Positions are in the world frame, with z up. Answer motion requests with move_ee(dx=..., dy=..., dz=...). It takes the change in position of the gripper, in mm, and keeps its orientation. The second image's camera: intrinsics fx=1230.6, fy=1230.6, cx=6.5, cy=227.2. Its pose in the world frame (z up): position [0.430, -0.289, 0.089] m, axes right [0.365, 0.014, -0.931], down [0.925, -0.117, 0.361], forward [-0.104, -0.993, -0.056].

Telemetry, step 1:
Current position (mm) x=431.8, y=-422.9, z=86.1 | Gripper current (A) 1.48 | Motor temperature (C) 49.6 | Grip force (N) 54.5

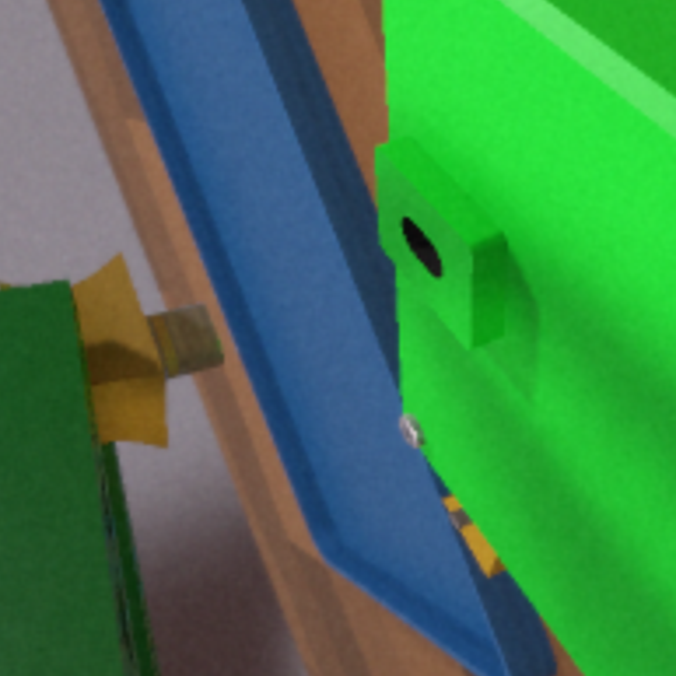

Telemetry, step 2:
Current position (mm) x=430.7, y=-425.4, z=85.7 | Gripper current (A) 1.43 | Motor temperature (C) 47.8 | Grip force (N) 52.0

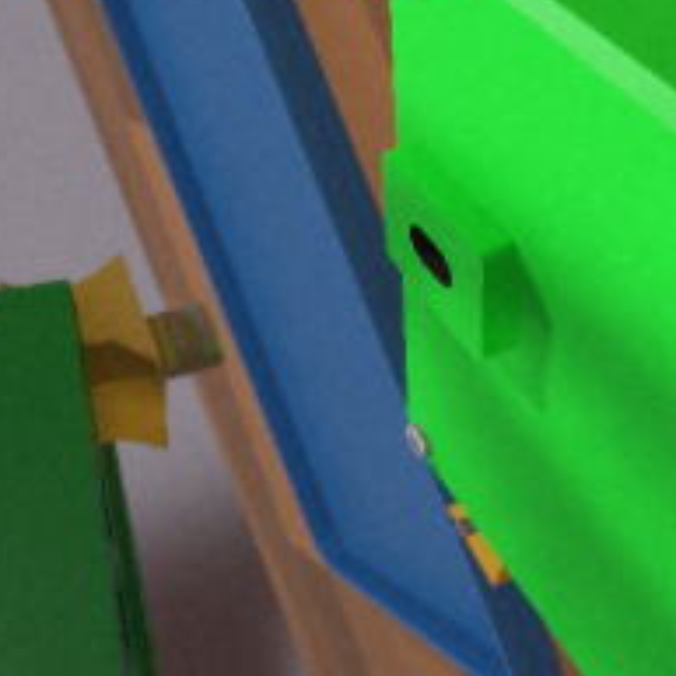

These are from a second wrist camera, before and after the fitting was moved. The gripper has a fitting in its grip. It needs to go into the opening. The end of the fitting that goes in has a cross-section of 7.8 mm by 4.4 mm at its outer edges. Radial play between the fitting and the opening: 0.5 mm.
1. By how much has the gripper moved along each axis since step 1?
x=-1.1, y=-2.5, z=-0.4

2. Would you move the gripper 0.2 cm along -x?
move_ee(dx=-2.0, dy=0.0, dz=0.0)
